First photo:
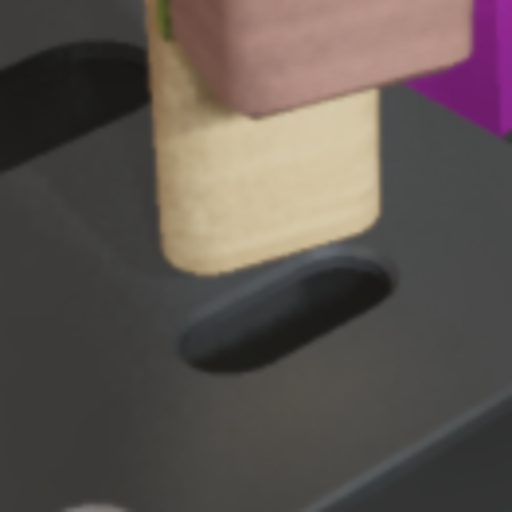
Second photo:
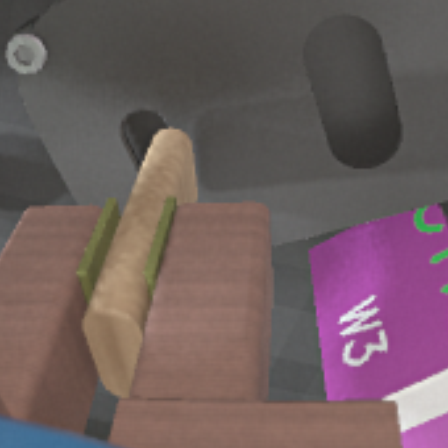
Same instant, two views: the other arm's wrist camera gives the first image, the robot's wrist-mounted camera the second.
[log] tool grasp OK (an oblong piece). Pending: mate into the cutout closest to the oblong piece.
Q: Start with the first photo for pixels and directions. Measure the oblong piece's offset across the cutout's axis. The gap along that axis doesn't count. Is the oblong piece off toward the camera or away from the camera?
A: away from the camera
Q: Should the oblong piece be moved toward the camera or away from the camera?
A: toward the camera
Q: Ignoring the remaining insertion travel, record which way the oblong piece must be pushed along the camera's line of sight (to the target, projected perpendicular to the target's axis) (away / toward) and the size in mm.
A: Toward, 4 mm
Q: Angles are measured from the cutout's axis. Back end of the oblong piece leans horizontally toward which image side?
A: Right
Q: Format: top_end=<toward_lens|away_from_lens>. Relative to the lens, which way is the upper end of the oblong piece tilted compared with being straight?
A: top_end=toward_lens
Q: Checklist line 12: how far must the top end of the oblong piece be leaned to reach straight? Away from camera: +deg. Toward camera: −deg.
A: 3°
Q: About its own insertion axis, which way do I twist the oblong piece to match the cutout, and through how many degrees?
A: Counterclockwise, through 16 degrees.
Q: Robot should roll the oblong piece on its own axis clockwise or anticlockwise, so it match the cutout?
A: anticlockwise
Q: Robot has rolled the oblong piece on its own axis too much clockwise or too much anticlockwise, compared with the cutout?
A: clockwise
